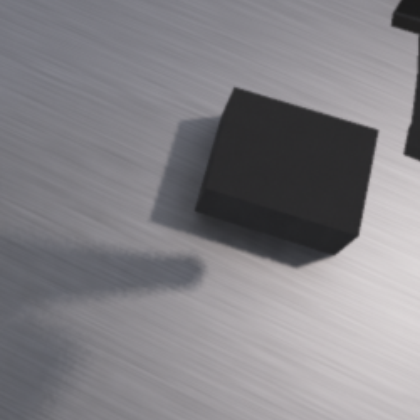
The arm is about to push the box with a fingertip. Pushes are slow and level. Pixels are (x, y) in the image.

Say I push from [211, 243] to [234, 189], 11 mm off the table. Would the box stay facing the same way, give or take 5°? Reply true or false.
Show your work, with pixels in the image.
In the image, it goes mostly up.
The center of mass is at [284, 171]. Projected to the push's height, it's at [281, 176].
The push's line passes left of the center of mass.
Pushing up, left of the center of mass, turns it clockwise.
Answer: false
